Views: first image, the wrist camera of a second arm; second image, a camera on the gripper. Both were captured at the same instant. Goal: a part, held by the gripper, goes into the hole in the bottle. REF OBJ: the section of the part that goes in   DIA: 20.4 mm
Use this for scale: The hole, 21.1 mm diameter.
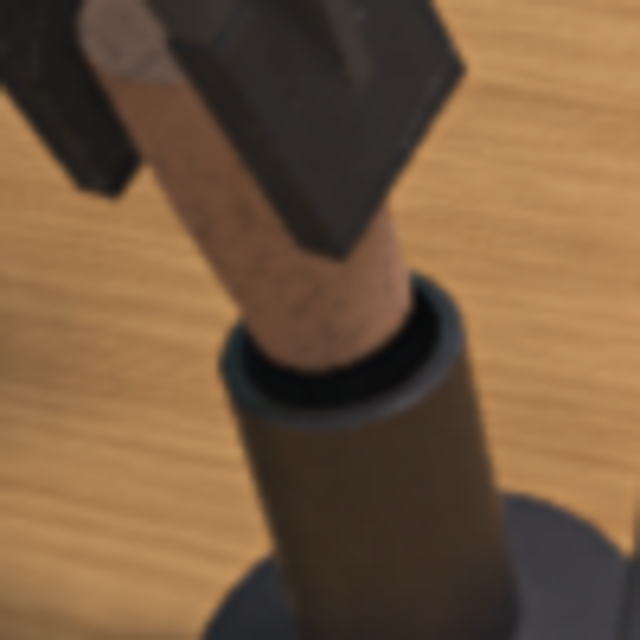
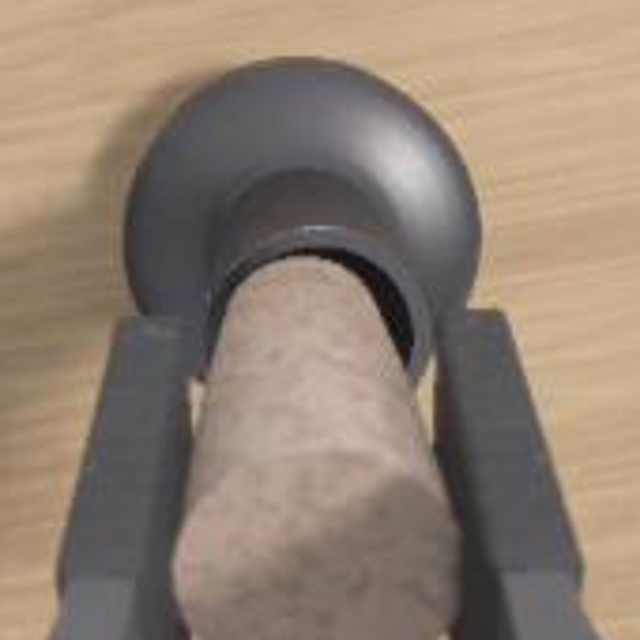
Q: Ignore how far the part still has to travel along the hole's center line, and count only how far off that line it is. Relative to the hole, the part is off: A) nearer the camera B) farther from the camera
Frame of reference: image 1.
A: B

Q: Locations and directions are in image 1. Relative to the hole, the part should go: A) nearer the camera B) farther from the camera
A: A

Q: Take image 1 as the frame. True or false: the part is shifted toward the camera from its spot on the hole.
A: False

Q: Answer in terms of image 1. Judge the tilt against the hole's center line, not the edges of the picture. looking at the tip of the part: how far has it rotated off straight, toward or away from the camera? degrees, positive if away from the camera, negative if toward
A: +6°

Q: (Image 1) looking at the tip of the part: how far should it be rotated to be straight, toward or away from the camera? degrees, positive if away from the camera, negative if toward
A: -6°

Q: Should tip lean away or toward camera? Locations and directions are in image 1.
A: toward

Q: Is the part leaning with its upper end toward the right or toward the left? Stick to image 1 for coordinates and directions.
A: Its upper end is leaning toward the left.

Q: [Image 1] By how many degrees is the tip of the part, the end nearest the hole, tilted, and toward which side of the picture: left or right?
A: 7° to the right

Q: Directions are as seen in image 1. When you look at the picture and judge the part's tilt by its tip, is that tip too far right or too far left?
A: The tip is too far right.
